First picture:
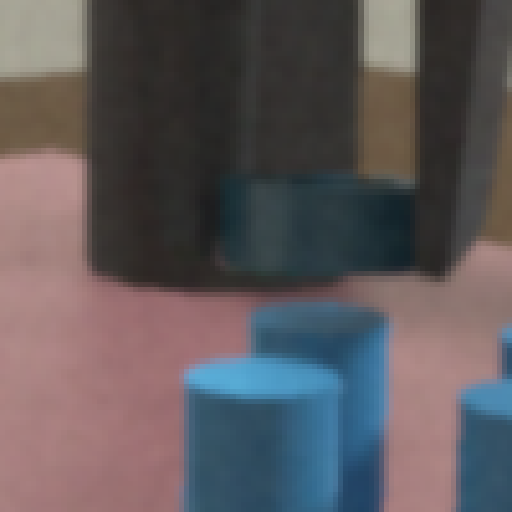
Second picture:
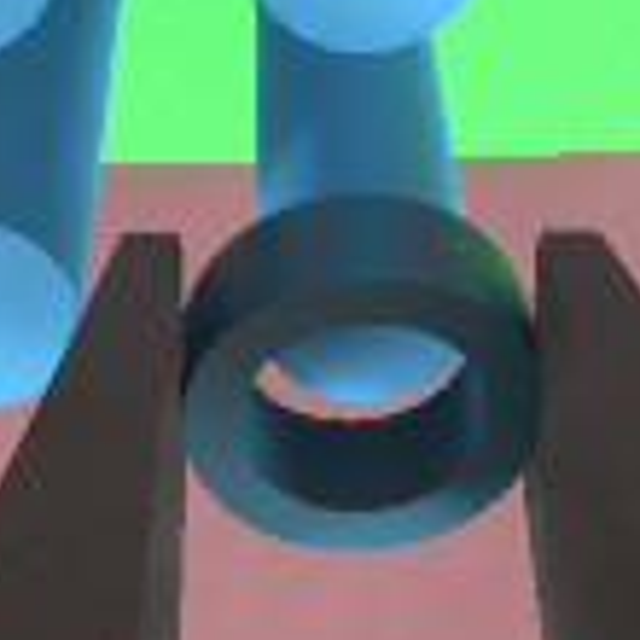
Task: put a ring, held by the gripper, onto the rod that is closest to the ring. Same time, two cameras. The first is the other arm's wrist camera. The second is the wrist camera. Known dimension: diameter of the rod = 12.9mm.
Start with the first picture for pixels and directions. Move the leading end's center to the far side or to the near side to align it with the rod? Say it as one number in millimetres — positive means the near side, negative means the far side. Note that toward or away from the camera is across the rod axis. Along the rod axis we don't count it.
-2.0

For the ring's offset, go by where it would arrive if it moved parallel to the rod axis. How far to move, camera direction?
2.0 mm away from the camera.

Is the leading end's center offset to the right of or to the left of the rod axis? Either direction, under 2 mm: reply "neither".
neither

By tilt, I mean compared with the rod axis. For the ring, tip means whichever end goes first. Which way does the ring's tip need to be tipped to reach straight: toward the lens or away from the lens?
Away from the lens, by 7°.

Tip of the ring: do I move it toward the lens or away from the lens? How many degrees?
Away from the lens, 7°
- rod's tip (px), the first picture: x=319, y=317
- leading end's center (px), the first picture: x=326, y=267
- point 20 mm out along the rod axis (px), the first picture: x=325, y=97
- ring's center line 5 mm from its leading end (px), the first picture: x=327, y=211
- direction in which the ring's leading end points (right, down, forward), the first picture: [-0.03, 0.99, 0.15]
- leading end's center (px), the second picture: x=355, y=330
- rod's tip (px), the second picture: x=366, y=311
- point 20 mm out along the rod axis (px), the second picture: x=384, y=516
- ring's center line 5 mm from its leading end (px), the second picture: x=361, y=388
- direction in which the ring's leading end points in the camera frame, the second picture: [-0.03, -0.42, 0.91]
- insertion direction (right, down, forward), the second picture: [0.00, -0.32, 0.95]
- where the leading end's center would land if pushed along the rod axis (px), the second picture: x=351, y=284
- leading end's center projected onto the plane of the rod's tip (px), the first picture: x=325, y=323

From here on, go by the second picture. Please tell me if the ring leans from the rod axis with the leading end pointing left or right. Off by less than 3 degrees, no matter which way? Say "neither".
neither

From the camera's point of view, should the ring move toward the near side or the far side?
Toward the far side.

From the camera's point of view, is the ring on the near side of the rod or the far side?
The near side.
